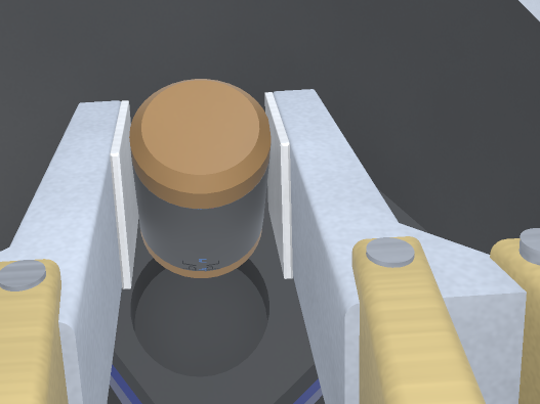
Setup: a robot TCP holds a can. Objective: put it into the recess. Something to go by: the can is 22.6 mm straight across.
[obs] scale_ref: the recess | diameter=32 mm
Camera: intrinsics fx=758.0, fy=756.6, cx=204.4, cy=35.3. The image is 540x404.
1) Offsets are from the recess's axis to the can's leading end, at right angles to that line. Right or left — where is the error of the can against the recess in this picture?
Right
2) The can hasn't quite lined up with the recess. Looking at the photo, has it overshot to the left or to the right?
It has overshot to the right.
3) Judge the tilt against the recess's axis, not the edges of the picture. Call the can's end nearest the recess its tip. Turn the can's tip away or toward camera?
away
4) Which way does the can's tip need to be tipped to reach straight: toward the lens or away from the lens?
Away from the lens, by 3.1°.
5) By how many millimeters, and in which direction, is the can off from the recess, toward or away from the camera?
2 mm toward the camera
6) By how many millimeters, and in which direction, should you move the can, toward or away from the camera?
2 mm away from the camera
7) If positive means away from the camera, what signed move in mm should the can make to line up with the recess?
+2 mm
